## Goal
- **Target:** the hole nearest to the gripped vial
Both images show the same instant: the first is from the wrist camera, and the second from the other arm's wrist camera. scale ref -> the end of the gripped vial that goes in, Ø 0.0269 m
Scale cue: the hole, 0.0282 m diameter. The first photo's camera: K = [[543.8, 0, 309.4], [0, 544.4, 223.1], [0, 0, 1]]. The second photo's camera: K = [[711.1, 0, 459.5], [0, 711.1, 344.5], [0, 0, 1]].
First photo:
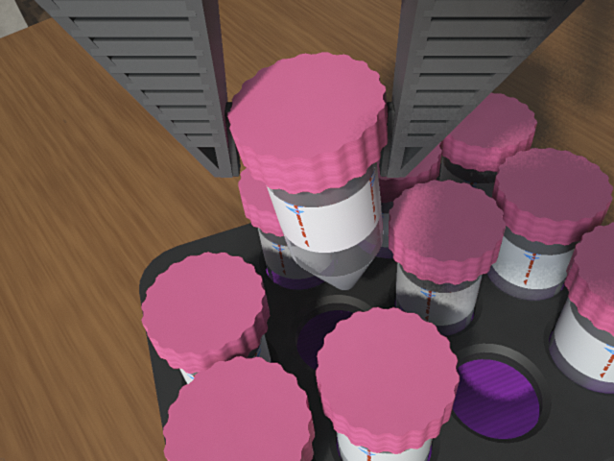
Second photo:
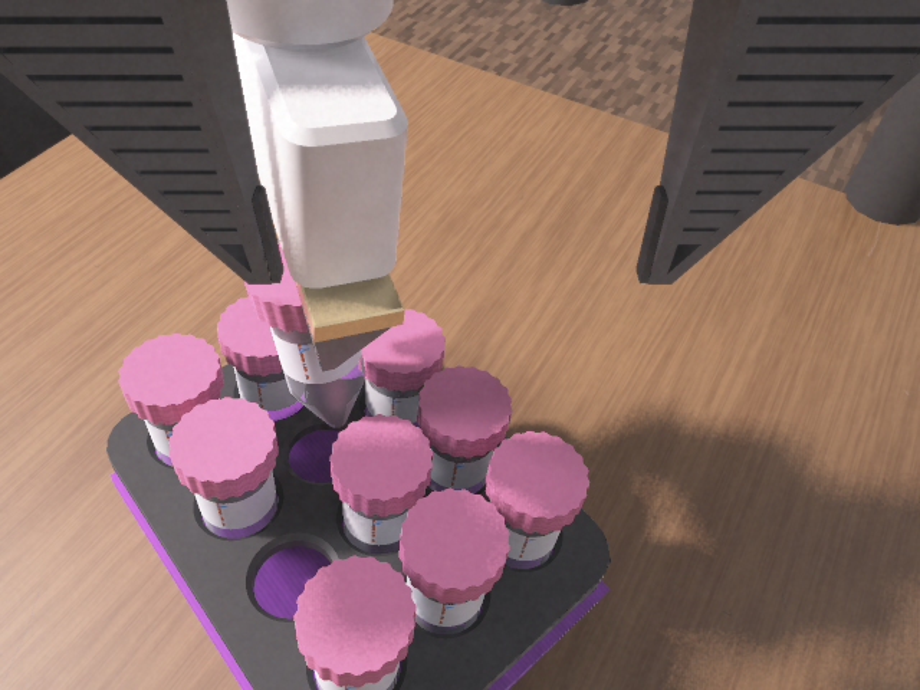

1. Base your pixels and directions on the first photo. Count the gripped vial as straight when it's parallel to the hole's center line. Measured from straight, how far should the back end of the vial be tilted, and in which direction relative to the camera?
6°, away from the camera
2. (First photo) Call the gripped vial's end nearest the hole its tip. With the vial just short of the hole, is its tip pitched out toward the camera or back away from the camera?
Back away from the camera
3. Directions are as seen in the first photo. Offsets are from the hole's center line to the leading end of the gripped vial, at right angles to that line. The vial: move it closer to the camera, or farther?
Closer
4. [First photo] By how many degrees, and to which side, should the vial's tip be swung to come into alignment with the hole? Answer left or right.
5 degrees, left
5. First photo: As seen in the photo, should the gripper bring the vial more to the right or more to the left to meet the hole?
It should bring it more to the left.
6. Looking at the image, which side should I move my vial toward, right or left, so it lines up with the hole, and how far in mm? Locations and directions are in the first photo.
Left, 4 mm
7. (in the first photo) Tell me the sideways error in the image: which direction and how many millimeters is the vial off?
Right, 4 mm
